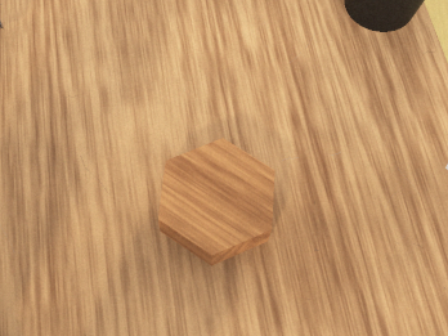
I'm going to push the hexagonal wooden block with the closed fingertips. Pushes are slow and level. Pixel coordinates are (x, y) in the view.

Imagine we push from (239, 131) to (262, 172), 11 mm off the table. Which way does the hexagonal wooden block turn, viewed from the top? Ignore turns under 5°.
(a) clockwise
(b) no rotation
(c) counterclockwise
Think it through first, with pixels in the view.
In the view, it goes mostly down.
The center of mass is at (217, 201).
The push's line passes right of the center of mass.
Pushing down, right of the center of mass, turns it clockwise.
Answer: a
